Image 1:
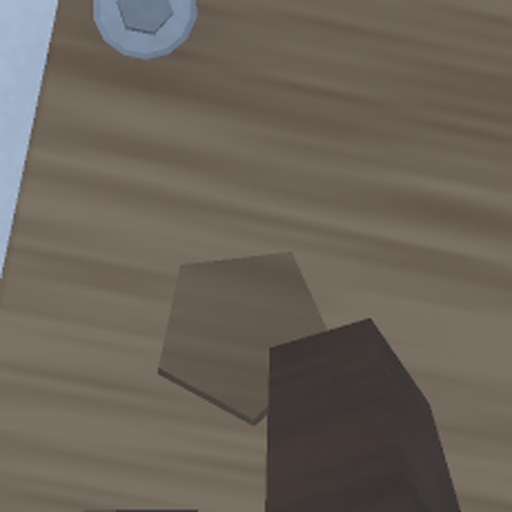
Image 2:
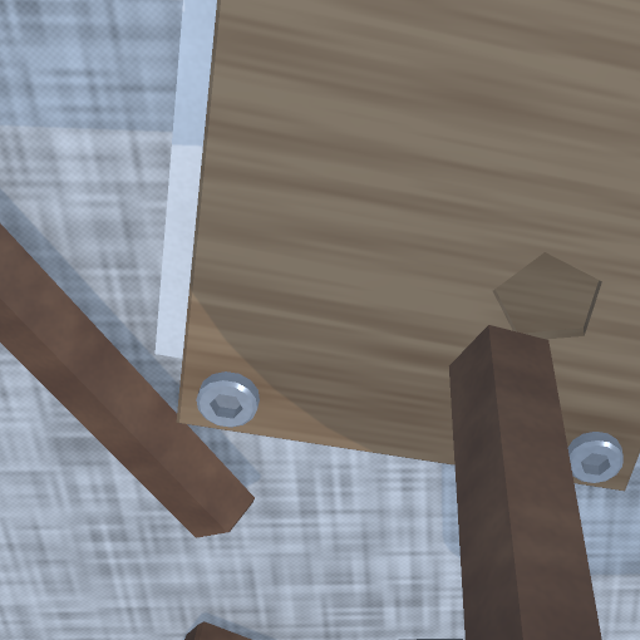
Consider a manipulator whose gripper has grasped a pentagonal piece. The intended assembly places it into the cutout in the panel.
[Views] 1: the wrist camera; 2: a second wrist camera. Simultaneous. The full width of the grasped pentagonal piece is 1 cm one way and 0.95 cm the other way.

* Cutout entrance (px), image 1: (244, 333)
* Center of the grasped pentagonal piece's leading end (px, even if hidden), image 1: (340, 399)
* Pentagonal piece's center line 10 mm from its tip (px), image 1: (345, 446)
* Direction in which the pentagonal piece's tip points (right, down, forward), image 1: [-0.03, -0.01, 1.00]
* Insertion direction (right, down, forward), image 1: [-0.08, -0.06, 1.00]
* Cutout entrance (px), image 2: (548, 301)
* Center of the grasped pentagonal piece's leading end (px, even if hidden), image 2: (502, 361)
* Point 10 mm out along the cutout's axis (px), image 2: (554, 356)
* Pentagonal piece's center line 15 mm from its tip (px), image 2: (515, 469)
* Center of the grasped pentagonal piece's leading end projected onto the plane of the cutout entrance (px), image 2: (499, 294)
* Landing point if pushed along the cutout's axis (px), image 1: (324, 344)
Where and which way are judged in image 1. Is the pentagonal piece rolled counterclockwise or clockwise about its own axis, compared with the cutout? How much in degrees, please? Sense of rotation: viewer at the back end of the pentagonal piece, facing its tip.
10 deg counterclockwise
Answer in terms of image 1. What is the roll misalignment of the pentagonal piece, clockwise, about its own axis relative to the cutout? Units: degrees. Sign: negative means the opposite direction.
-10
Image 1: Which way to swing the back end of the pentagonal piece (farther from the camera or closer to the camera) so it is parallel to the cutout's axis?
Farther
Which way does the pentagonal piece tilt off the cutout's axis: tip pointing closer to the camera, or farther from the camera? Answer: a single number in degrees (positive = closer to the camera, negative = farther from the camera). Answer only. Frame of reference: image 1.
-3
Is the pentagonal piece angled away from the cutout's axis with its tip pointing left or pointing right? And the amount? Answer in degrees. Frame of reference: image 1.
2 deg right
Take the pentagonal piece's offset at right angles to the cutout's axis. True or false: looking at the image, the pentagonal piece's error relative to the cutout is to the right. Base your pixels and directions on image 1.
True
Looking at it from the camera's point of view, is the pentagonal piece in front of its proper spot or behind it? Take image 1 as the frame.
behind
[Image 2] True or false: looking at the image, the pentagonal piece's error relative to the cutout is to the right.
False
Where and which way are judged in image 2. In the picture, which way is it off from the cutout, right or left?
left
